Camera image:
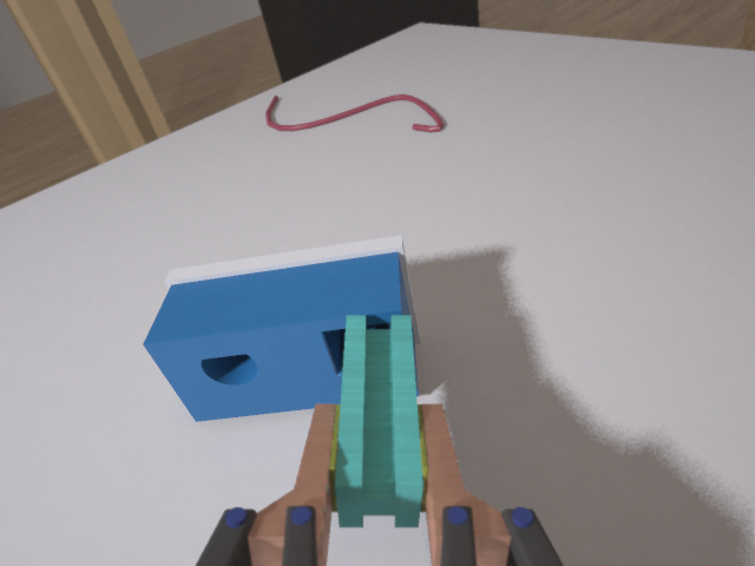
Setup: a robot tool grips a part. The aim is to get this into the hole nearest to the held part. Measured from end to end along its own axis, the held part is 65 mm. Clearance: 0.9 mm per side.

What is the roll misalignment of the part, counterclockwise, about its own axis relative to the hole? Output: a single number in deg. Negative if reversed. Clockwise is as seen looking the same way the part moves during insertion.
-10
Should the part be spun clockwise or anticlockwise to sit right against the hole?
anticlockwise
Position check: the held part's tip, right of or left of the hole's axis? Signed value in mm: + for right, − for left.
6
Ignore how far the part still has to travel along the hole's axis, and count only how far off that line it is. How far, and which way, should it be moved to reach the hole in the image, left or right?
6 mm left
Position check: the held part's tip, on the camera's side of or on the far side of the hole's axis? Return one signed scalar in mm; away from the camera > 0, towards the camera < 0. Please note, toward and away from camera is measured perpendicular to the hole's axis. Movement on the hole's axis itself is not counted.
-10
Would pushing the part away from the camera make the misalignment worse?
No
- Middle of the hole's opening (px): (361, 350)
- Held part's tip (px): (378, 338)
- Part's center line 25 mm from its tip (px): (378, 391)
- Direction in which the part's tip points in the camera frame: [0.00, -0.64, 0.77]
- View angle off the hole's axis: 47°
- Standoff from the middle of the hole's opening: 3 mm
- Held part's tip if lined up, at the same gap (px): (361, 356)
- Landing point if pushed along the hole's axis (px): (378, 332)
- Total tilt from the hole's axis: 0°
